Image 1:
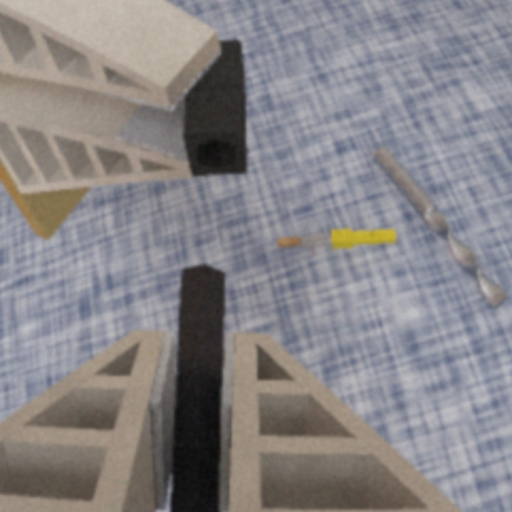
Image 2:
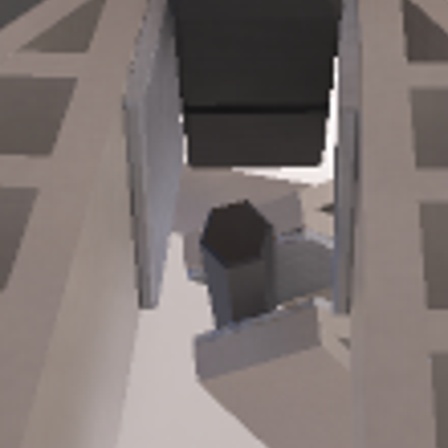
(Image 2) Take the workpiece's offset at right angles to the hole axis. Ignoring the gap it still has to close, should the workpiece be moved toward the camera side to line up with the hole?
No
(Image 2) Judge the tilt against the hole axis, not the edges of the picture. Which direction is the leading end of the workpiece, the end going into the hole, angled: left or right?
left
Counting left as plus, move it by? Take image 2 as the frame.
-2 mm
